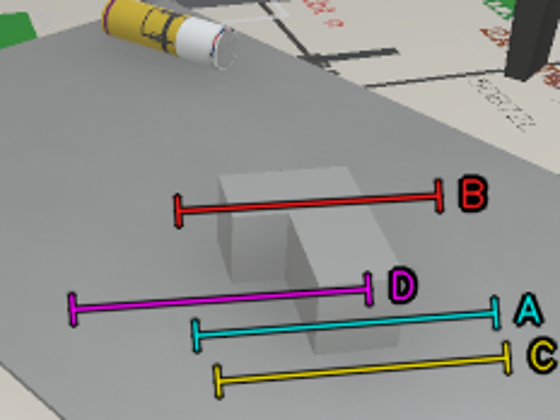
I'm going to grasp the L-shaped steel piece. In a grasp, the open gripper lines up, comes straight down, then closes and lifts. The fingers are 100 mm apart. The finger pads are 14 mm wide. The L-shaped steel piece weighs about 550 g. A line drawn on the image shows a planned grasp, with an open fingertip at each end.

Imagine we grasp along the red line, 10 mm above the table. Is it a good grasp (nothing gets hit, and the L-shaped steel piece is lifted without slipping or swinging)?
No.
